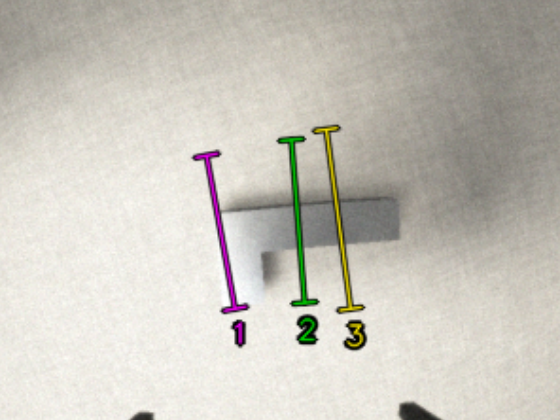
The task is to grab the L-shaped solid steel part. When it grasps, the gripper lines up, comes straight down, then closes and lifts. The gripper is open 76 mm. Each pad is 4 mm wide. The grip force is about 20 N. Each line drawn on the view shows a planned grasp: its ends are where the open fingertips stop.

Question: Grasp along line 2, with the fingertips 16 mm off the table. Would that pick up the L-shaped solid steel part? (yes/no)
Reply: yes
